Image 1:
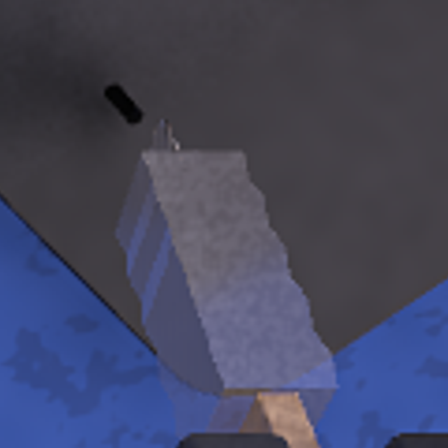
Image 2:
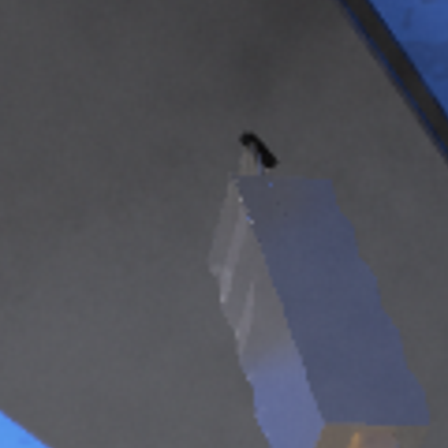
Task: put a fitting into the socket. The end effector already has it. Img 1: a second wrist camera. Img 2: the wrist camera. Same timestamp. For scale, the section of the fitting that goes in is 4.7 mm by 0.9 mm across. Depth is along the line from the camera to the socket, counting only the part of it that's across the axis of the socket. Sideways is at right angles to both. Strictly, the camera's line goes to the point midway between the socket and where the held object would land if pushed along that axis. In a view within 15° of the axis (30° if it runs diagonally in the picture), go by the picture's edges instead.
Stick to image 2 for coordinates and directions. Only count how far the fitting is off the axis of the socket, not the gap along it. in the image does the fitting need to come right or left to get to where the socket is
right

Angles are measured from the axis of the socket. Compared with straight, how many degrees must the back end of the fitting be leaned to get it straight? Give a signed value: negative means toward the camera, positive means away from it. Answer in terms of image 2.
+8.2°

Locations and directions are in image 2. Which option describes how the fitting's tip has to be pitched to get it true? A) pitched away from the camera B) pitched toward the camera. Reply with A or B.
B

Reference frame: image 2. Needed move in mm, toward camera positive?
-2.4 mm

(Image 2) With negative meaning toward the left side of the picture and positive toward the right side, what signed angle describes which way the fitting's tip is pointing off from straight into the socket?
-8.6°

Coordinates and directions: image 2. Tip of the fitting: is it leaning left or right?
Left.

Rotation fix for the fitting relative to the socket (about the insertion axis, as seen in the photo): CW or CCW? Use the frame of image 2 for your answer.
CCW

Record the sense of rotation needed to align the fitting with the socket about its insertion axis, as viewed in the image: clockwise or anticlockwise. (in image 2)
anticlockwise

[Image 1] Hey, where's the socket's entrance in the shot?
[123, 104]

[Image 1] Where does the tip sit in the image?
[156, 138]

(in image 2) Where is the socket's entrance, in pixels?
[258, 150]

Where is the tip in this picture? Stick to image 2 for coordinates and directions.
[245, 163]

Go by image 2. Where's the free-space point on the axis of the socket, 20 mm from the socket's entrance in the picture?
[288, 337]

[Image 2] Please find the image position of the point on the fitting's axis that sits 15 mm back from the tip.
[292, 282]

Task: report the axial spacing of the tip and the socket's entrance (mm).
3.5

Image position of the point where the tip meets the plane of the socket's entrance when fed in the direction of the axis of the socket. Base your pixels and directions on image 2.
[240, 133]

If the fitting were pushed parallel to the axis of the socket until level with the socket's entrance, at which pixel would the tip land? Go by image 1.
[143, 121]
